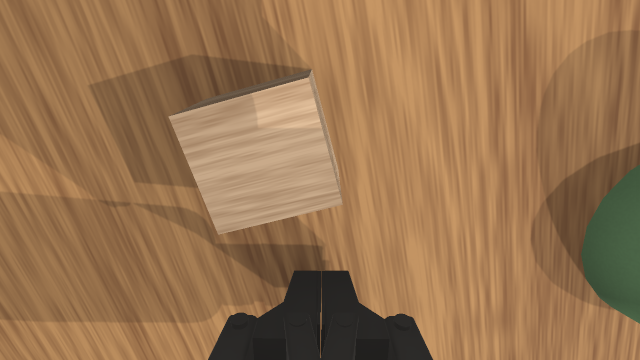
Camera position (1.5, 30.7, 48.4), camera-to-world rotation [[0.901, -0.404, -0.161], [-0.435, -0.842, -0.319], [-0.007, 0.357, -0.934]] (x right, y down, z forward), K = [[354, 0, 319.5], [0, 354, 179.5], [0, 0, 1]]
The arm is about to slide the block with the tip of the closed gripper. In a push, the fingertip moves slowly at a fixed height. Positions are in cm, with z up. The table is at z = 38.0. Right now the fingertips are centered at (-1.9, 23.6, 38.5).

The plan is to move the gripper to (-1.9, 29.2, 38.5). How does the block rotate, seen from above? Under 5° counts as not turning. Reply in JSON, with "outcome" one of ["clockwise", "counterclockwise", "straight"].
{"outcome": "clockwise"}
